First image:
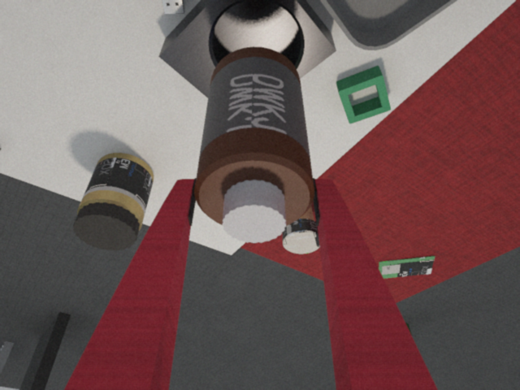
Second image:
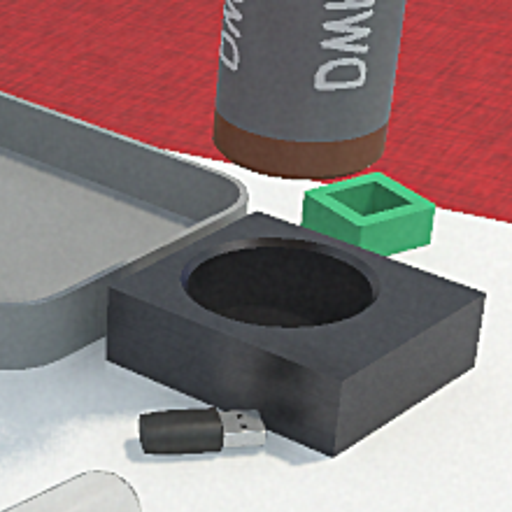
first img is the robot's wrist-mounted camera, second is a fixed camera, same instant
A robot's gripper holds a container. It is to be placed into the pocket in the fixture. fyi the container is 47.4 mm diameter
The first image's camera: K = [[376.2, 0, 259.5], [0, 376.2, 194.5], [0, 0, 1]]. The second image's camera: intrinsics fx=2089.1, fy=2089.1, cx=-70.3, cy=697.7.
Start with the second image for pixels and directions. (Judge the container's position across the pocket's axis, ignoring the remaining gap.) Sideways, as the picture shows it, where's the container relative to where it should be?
Too far right
